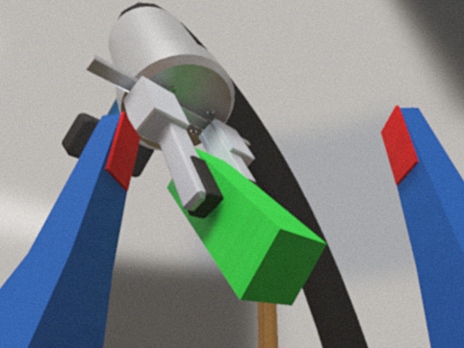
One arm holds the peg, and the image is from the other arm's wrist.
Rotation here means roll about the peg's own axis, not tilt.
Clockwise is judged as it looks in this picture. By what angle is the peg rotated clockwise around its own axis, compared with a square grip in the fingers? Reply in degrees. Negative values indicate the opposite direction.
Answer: -1
